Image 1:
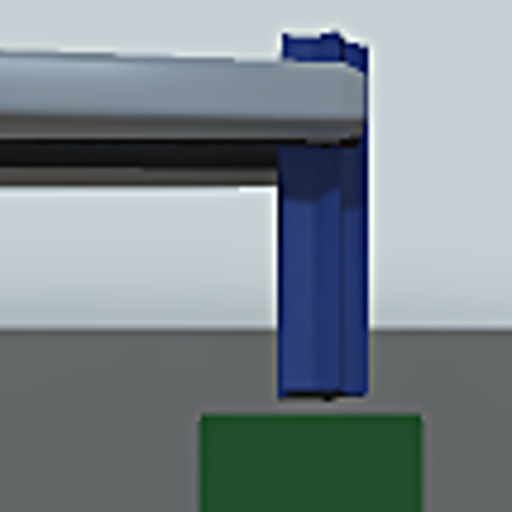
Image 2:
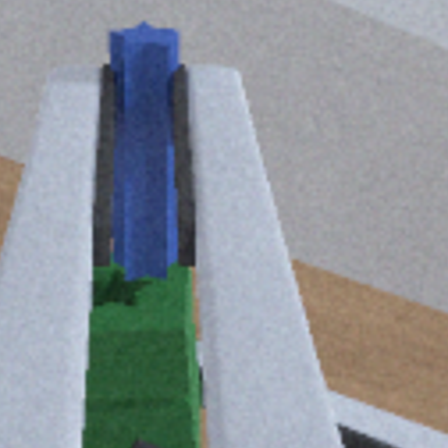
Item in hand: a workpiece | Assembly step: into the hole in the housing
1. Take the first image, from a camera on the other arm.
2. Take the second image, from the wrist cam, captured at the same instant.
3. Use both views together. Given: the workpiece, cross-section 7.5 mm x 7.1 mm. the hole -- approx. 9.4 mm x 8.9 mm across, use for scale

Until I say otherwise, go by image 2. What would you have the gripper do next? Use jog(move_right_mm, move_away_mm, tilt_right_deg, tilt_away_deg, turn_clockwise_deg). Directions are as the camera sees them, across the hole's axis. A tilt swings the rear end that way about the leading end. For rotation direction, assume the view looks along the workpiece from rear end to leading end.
jog(-3.8, -0.3, -5, 0, 5)
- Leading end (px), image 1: (319, 395)
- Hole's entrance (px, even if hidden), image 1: (311, 435)
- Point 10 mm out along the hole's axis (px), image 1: (311, 315)
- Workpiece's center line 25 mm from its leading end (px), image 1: (320, 84)
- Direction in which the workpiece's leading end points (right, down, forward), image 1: [0.00, 1.00, 0.00]
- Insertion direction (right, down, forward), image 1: [0.00, 1.00, -0.08]
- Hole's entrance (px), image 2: (113, 289)
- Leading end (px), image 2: (145, 265)
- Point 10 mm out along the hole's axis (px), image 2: (105, 212)
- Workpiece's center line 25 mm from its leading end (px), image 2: (144, 61)
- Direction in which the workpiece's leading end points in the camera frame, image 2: [-0.01, 0.91, 0.42]
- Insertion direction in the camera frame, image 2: [0.07, 0.91, 0.41]
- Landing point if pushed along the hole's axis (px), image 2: (147, 285)
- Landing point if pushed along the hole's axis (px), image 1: (319, 425)
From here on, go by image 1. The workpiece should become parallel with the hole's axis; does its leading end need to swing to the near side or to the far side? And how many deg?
Near side, 5°
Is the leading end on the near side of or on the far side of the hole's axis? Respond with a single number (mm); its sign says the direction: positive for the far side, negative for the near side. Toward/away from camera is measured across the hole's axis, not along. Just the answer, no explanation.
-3.8
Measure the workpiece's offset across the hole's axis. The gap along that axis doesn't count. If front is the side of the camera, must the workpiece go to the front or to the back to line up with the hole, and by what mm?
To the back, 3.8 mm.
